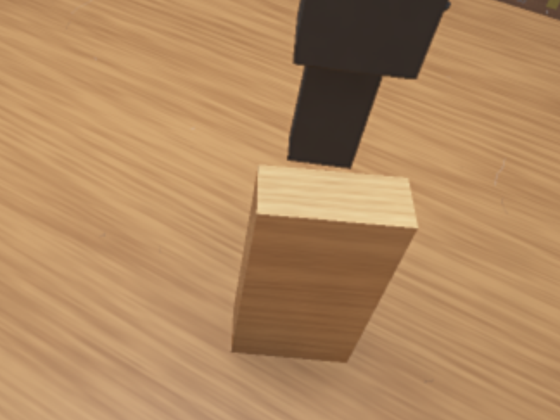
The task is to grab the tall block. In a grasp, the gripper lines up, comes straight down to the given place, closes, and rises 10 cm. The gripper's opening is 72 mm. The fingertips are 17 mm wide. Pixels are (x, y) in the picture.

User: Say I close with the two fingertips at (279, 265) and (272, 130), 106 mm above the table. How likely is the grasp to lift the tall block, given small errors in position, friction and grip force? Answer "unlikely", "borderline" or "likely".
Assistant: borderline
